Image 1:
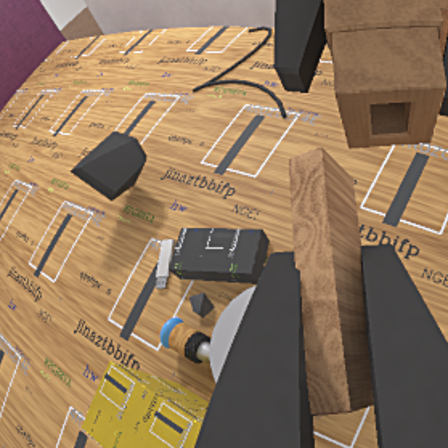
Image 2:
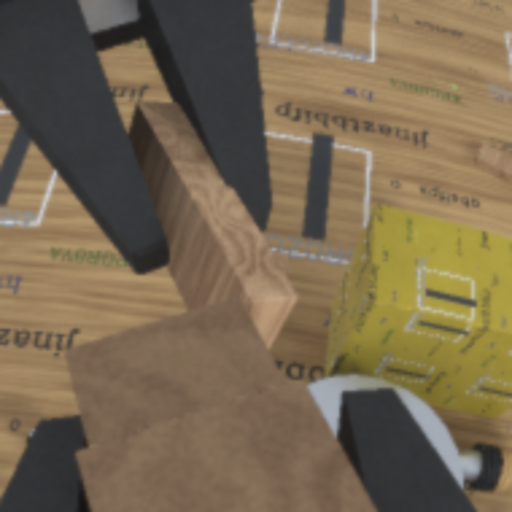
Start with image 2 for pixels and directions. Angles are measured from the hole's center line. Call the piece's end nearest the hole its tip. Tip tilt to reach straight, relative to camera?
11.4° toward the camera.
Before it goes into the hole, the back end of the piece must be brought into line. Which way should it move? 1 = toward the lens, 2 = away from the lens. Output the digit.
2
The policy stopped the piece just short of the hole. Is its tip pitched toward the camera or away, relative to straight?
Its tip is pitched away from the camera.
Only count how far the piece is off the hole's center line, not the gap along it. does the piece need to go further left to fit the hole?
yes
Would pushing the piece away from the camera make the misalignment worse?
Yes
